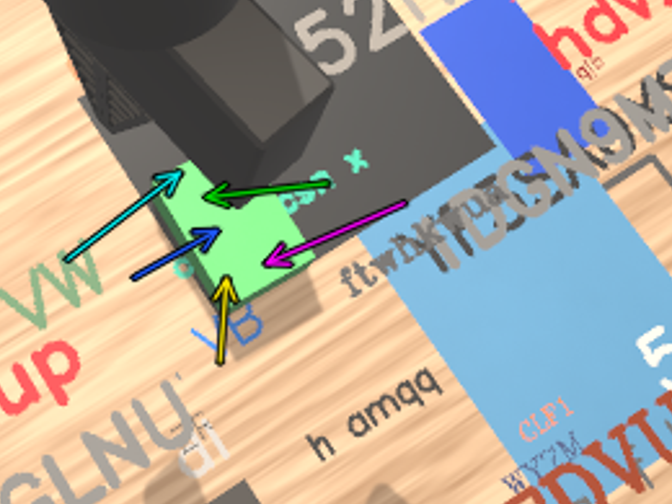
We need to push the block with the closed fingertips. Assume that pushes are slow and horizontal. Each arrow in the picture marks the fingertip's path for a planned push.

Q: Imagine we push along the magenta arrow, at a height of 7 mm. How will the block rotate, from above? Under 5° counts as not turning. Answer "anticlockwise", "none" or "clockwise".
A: clockwise
